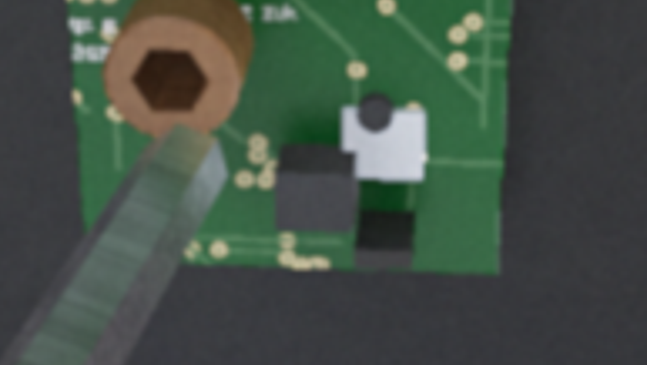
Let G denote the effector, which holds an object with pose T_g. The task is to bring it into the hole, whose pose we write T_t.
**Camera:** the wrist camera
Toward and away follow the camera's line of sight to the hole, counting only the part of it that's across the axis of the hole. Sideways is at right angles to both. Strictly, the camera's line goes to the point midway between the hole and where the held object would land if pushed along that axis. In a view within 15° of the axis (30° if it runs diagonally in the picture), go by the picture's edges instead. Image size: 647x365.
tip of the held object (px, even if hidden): [188, 158]
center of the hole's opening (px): [170, 81]
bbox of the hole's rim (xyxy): [132, 48, 208, 112]
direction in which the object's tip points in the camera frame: [0.10, -0.39, 0.92]

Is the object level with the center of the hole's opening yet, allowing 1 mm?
no
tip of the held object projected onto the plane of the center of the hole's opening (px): [216, 83]

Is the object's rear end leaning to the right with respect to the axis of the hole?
no

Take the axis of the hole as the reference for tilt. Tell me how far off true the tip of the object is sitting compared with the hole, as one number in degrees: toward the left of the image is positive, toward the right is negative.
-6°

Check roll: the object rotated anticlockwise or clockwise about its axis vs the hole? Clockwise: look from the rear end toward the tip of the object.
clockwise

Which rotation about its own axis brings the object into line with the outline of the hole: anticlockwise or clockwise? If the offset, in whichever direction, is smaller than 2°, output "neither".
anticlockwise
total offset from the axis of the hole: 4.2 mm
